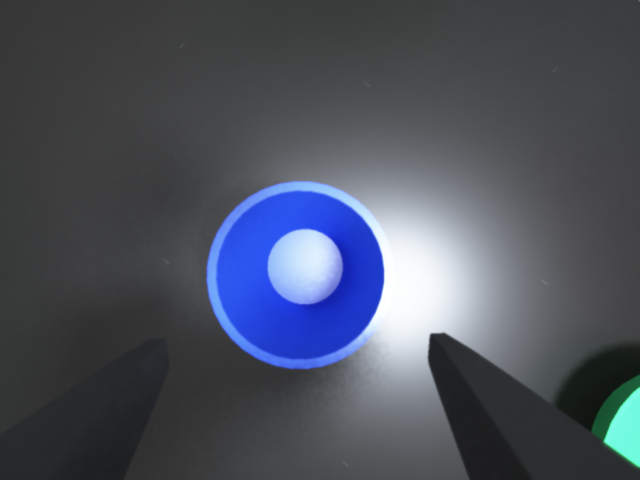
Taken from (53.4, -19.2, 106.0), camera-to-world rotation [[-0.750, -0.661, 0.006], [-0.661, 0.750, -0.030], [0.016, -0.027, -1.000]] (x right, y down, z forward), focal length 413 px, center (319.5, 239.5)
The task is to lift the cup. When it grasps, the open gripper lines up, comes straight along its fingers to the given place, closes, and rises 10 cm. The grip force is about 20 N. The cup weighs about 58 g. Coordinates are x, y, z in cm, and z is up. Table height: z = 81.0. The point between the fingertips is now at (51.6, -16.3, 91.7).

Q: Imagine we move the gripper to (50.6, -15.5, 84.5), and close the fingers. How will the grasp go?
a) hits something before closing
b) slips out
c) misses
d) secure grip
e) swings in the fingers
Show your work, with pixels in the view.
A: Open fingertips: (221, 343) and (393, 339)
Their height above the table: 3.5 cm
Way in: clear.
Between the pads: nothing. They close 0.2 cm to the side of it.
Answer: c

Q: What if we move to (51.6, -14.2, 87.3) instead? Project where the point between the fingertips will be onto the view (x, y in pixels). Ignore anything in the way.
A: (270, 361)

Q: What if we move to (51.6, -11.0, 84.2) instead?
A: (237, 392)
